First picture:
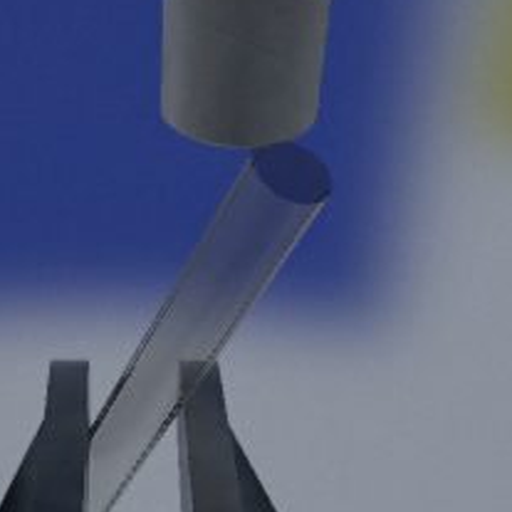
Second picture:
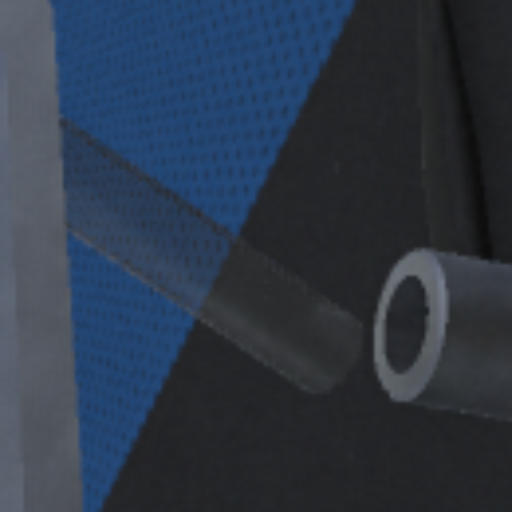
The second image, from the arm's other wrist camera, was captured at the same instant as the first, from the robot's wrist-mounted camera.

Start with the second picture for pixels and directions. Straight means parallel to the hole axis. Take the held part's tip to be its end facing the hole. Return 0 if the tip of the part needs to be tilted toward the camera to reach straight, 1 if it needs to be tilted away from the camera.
0
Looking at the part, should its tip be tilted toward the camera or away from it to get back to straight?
toward
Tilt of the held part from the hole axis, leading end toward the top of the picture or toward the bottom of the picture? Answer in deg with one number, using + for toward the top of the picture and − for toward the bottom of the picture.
-22
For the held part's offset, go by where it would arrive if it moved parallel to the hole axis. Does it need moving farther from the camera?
No.
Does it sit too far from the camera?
Yes.
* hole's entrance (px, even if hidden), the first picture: (237, 115)
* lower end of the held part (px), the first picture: (291, 171)
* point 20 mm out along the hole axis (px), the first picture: (221, 331)
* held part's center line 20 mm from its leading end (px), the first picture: (193, 326)
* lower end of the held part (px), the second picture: (332, 355)
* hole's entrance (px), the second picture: (405, 324)
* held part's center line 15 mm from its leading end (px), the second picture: (180, 251)
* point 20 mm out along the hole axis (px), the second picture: (146, 278)
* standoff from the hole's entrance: 3.9 mm
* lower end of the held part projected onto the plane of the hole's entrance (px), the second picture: (381, 364)
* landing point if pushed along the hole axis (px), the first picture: (297, 123)
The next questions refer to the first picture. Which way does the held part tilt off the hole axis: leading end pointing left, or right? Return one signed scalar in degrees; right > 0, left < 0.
21
